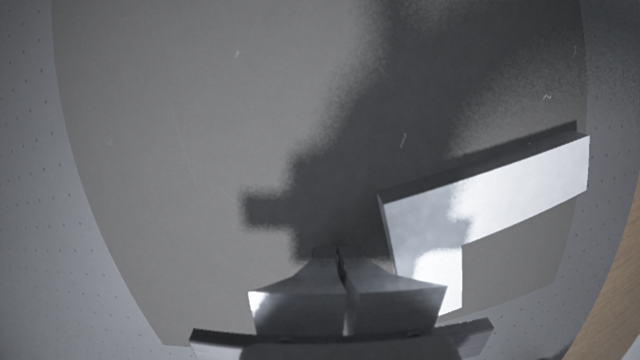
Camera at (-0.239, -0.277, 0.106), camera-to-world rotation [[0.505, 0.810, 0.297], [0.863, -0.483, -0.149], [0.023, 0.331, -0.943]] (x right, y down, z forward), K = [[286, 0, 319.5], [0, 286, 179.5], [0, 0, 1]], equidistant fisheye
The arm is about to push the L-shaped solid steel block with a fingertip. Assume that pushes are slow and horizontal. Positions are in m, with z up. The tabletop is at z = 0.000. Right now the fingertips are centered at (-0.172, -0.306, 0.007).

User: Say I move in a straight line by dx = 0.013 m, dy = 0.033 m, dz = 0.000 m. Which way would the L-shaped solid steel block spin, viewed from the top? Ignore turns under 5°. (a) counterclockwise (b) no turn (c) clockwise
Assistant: b

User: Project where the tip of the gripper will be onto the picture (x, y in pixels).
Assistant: (416, 248)
